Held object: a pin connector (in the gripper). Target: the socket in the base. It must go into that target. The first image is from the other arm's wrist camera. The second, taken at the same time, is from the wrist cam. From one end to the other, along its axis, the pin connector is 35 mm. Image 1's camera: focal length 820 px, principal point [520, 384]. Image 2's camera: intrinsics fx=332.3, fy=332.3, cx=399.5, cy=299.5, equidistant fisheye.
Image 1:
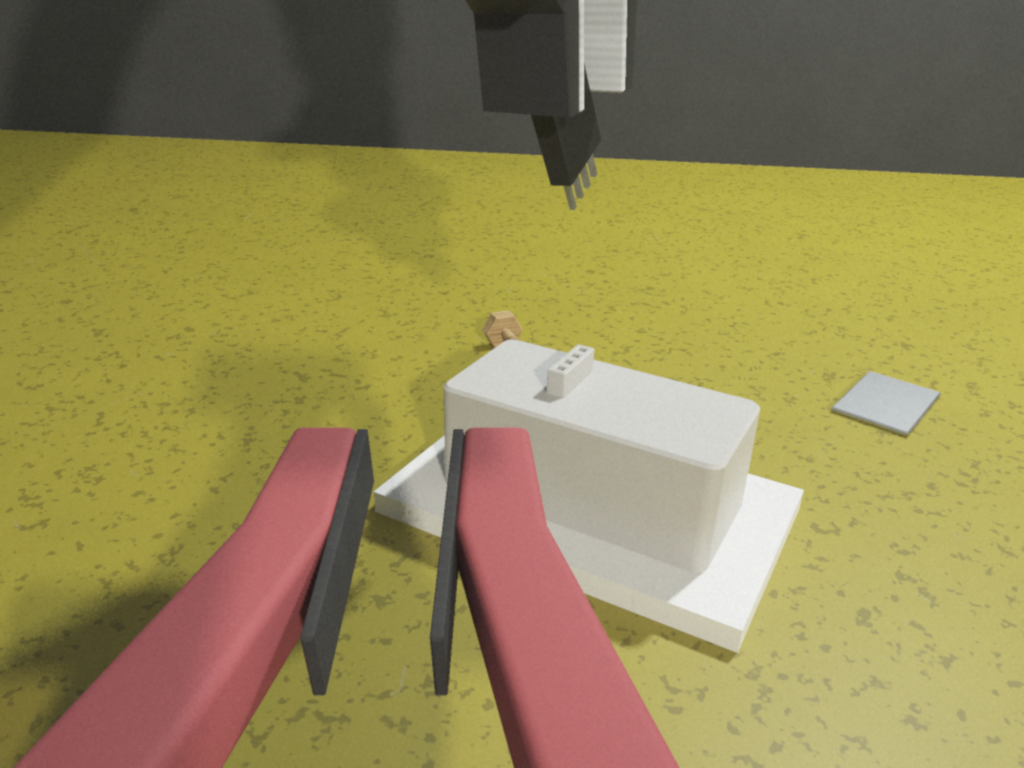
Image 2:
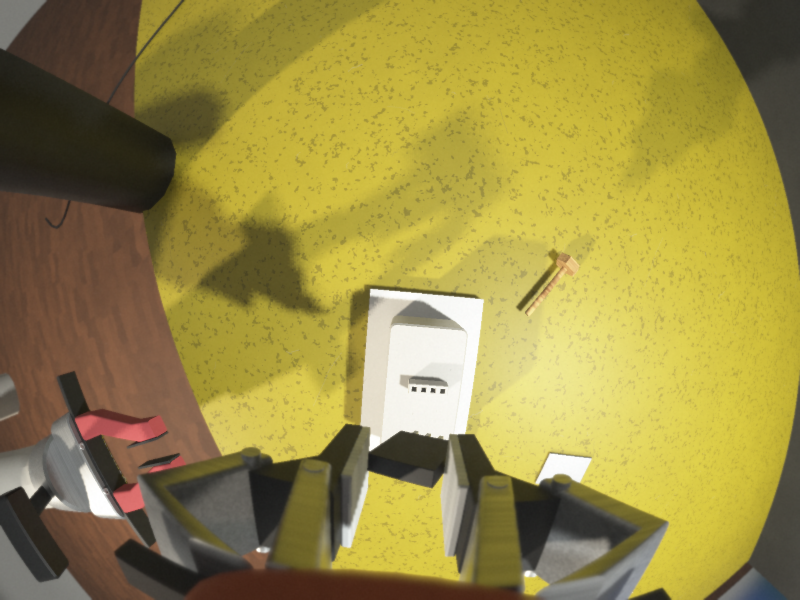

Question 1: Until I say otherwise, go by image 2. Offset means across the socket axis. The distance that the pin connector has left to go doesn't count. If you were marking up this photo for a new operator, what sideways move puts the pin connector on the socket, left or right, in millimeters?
Right, 1 mm

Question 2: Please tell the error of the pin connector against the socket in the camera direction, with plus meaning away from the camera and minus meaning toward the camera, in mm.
+1 mm

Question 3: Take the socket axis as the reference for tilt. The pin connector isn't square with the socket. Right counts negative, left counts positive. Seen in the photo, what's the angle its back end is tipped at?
20°

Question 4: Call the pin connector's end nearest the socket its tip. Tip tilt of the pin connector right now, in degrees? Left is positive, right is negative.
-20°

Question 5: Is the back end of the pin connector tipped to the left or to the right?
left

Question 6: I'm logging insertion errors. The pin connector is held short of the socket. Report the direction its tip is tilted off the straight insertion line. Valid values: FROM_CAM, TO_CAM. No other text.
FROM_CAM

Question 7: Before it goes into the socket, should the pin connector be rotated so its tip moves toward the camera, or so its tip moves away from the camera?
It should be rotated so its tip moves toward the camera.

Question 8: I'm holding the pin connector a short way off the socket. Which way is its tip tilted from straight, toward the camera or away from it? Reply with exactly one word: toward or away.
away
